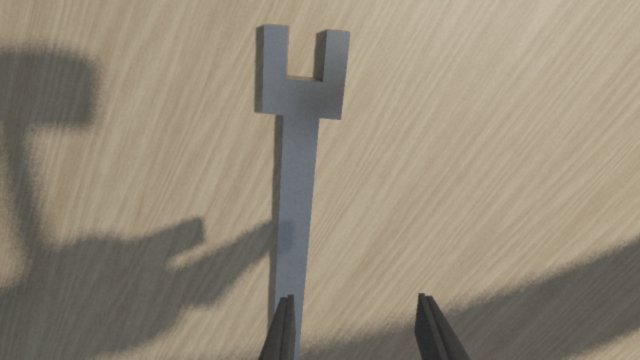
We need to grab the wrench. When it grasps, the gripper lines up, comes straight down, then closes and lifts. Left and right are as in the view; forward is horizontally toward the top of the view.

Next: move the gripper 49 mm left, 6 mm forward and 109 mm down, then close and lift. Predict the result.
A finger hits the wrench on the way in.

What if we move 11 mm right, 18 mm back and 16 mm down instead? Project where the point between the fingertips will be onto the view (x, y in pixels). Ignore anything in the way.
[377, 317]

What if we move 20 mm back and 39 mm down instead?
[346, 284]
